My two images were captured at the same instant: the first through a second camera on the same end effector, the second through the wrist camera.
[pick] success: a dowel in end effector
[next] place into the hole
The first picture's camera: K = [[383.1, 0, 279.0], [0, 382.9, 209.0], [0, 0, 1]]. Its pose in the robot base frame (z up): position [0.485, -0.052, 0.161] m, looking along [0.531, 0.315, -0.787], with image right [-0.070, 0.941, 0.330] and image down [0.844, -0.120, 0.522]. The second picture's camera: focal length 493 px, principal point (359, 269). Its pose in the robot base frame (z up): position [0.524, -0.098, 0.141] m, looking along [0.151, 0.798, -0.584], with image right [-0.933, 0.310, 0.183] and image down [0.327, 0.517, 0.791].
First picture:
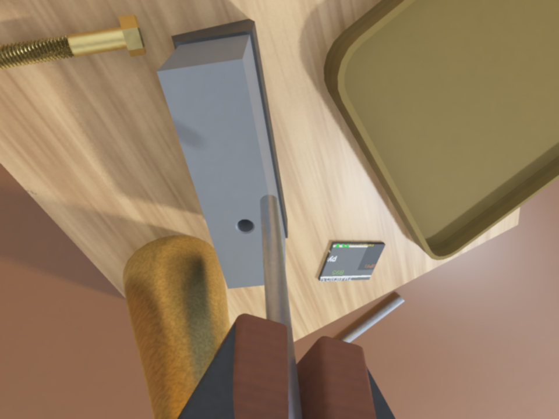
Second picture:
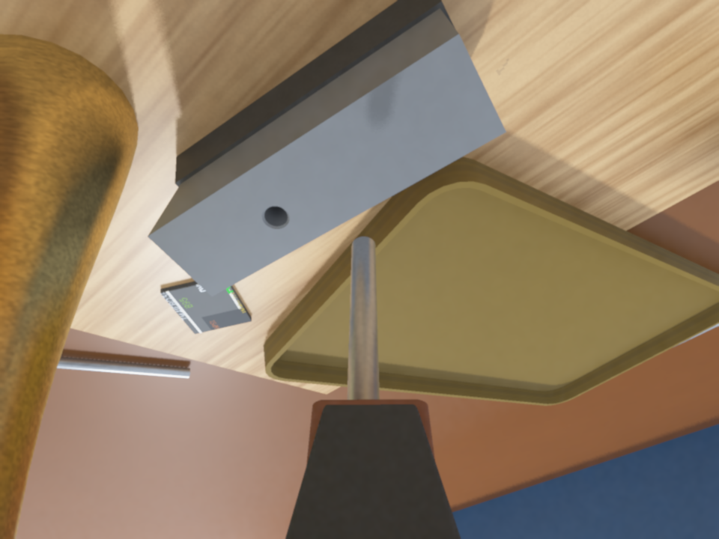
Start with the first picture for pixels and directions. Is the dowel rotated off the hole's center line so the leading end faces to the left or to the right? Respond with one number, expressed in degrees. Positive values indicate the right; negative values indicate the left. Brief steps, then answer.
Leading end at (268, 201)
30 mm back along its center line: (276, 294)
If it were straight, that would be at (264, 290)
The difference has a component of 12.2 px to the right
At about 5.09 px/mm, that's 12.2 / 5.09 = 2.4 mm
Its rear end leans asin(2.4 / 30) = 5° that way, so its leading end points to the left
Answer: -5

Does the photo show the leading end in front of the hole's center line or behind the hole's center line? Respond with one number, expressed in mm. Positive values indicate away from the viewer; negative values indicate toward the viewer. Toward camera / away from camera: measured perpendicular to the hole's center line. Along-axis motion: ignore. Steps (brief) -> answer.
The first picture: leading end at (268, 201), hole at (245, 226)
The second picture: leading end at (363, 245), hole at (275, 217)
Let g be the gap along the axis, d the offset away from the first picture's camera, and s the offset to the right in the first picture
s ≈ 6.0 mm
In the first picture it looks -7.0 mm out along the axis: 0.63 g + 0.77 d - 0.03 s = -7.0
In the second picture it looks 17.8 mm across the axis (right is positive): -0.8 d + 0.6 s = 17.8
Solving: g = 10.9 mm, d = -17.8 mm
Answer: -17.8
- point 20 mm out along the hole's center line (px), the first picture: (239, 274)
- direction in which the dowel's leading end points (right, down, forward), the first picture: [-0.07, -0.63, 0.78]
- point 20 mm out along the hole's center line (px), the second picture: (260, 274)
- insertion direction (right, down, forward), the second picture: [0.00, -0.60, 0.80]
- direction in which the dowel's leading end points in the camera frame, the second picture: [0.01, -0.67, 0.75]
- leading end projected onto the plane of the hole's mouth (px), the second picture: (363, 217)
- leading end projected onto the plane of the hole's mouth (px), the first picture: (269, 179)

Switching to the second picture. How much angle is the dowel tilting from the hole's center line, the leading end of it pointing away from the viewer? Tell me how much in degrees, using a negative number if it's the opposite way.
-5

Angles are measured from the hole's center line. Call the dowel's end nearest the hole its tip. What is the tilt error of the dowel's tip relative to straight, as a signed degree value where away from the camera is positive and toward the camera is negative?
-5°
